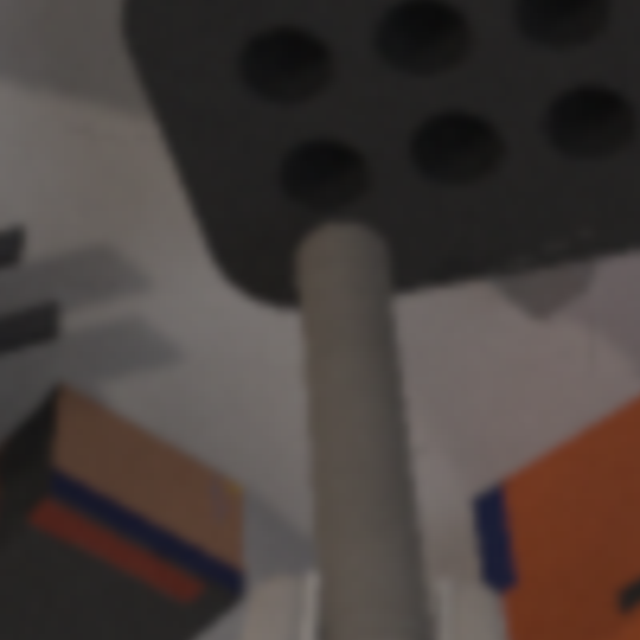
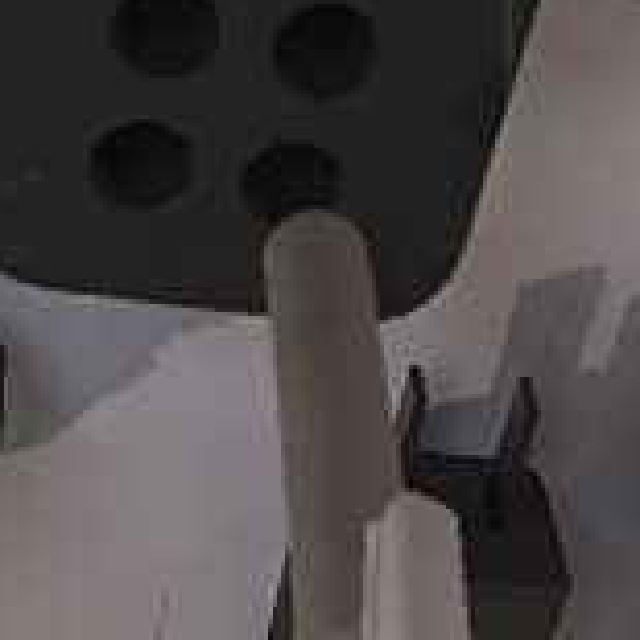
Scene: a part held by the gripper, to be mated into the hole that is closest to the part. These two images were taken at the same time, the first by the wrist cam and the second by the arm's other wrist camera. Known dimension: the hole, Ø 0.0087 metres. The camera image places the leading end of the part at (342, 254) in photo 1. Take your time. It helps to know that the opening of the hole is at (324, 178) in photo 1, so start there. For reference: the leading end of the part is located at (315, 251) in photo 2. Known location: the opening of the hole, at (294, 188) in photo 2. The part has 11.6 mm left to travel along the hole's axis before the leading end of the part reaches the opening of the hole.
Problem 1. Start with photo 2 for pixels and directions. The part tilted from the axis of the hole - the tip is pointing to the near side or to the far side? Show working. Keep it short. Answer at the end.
If it were straight, the part would be seen about 35° from end-on
It's seen about 30° from end-on
Its tail end leans 35 - 30 = 5° to the near side, so its tip points to the far side
Answer: far side
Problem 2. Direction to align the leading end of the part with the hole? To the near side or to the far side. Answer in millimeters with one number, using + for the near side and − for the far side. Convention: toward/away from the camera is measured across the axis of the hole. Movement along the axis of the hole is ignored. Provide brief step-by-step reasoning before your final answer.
Photo 2: tip at (315, 251), hole at (294, 188)
Photo 1: tip at (342, 254), hole at (324, 178)
Let g be the gap along the axis, d the offset away from photo 2's camera, and s the offset to the right in photo 2
s ≈ 1.2 mm
In photo 2 it looks 5.1 mm out along the axis: 0.56 g + 0.83 d = 5.1
In photo 1 it looks 2.0 mm across the axis (right is positive): -0.82 d + 0.57 s = 2.0
Solving: g = 11.5 mm, d = -1.6 mm
Answer: -1.6
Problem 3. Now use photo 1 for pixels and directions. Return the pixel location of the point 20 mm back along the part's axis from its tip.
(355, 392)
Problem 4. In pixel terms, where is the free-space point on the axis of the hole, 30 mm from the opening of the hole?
(313, 385)
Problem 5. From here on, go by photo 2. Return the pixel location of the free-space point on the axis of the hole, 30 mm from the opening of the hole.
(317, 412)
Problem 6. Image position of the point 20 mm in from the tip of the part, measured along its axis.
(331, 388)
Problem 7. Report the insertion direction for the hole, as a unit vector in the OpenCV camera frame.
[-0.02, -0.70, 0.71]
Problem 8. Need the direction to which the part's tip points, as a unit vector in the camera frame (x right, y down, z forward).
[-0.02, -0.63, 0.77]
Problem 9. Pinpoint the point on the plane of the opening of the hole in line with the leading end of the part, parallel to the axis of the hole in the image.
(306, 171)
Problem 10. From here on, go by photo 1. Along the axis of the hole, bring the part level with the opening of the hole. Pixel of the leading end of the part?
(345, 180)
